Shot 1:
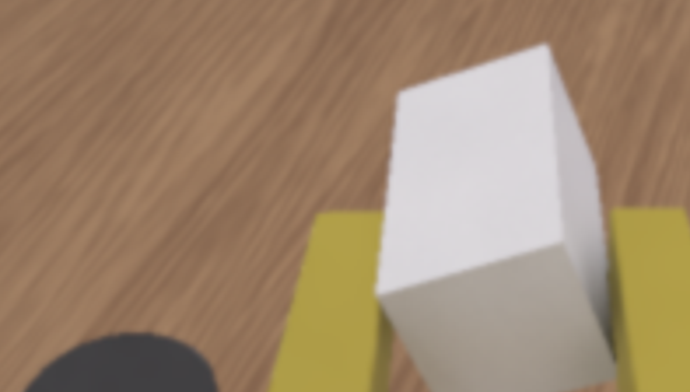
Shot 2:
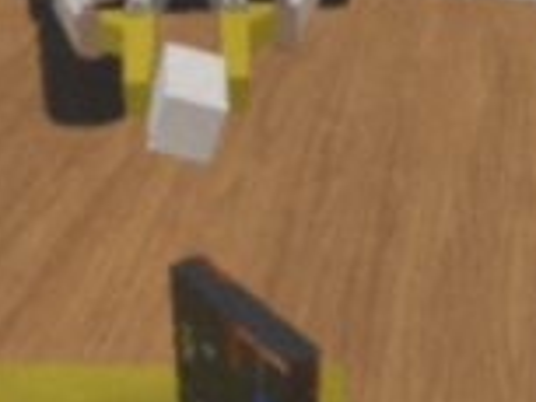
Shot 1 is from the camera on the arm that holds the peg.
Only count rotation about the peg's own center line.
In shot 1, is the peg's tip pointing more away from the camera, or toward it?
away

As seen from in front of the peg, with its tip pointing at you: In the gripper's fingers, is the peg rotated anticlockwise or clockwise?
clockwise

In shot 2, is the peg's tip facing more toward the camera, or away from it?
toward

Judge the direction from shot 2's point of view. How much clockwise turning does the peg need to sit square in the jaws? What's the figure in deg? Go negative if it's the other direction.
-19.5
